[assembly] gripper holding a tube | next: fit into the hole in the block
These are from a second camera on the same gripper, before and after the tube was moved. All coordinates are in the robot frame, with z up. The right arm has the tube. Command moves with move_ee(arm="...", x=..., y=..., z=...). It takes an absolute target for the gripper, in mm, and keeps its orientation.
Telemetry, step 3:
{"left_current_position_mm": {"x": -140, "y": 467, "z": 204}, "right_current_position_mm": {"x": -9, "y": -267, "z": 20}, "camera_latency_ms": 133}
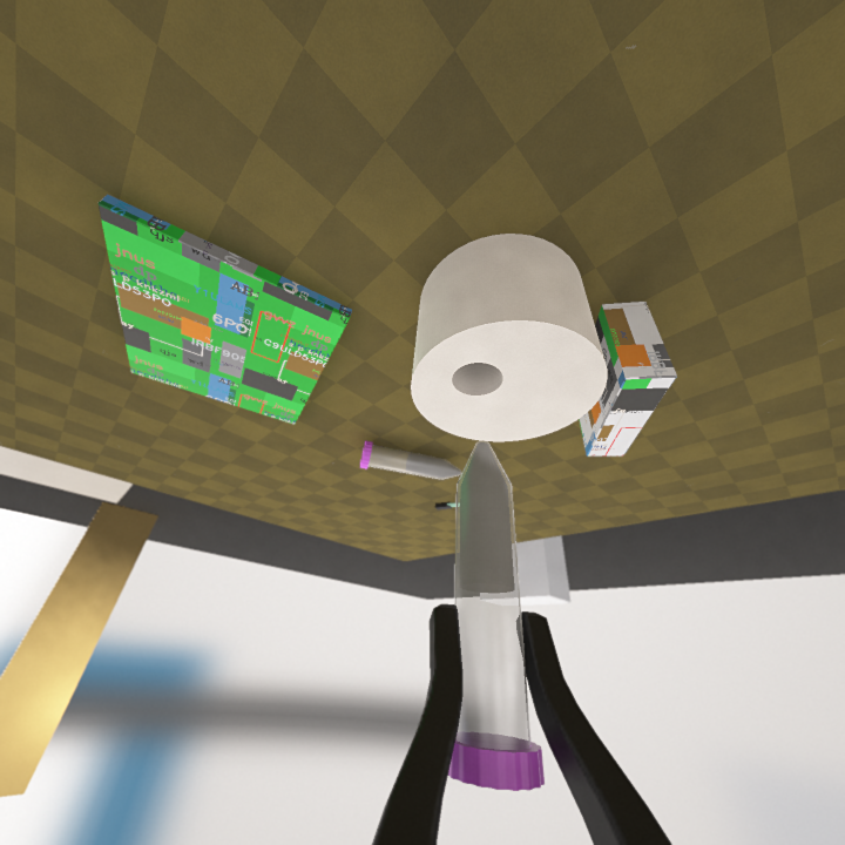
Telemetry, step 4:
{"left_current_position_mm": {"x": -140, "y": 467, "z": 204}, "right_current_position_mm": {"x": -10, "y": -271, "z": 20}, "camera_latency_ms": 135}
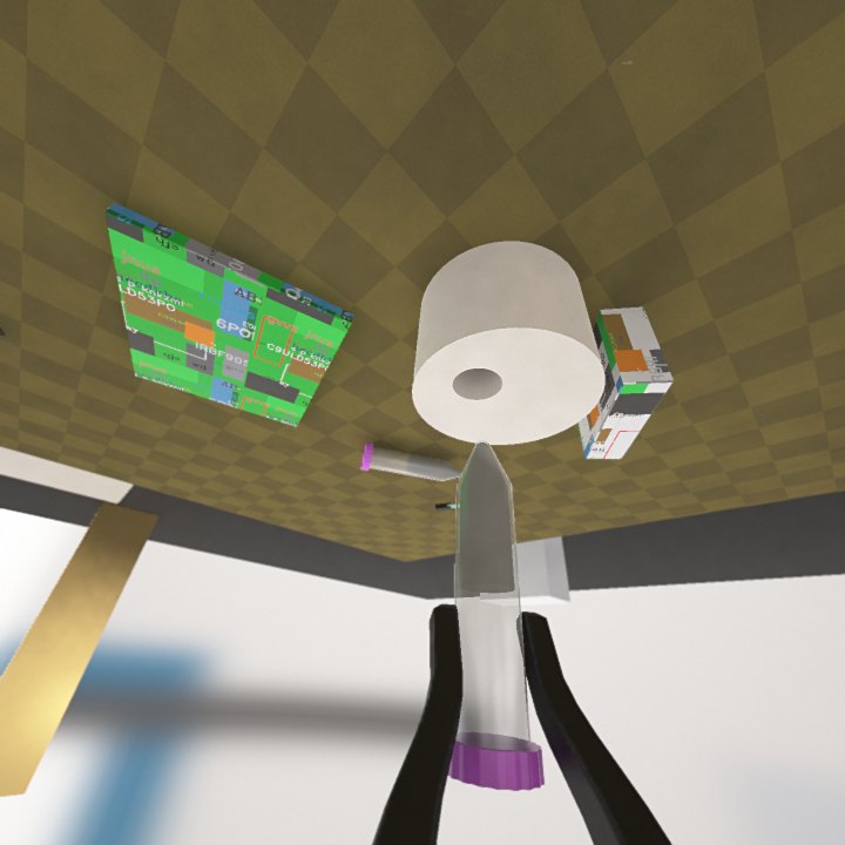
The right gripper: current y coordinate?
-271 mm
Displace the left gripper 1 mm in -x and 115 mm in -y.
move_ee(arm="left", x=-141, y=352, z=204)
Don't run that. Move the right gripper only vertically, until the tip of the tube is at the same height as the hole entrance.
move_ee(arm="right", x=-10, y=-271, z=-15)
